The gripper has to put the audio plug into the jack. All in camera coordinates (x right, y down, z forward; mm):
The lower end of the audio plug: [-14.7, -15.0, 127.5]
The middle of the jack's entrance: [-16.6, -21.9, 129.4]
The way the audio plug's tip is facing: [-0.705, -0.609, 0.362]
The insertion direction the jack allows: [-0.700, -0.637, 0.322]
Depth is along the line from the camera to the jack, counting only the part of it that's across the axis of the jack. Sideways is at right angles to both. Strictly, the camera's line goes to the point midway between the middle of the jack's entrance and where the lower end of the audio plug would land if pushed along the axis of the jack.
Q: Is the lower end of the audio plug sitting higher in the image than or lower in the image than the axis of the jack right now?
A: Lower

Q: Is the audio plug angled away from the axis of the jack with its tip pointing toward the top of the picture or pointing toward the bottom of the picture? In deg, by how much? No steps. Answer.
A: Down, 1.5°

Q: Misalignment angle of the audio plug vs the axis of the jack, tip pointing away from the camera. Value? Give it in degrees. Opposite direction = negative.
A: 2.4
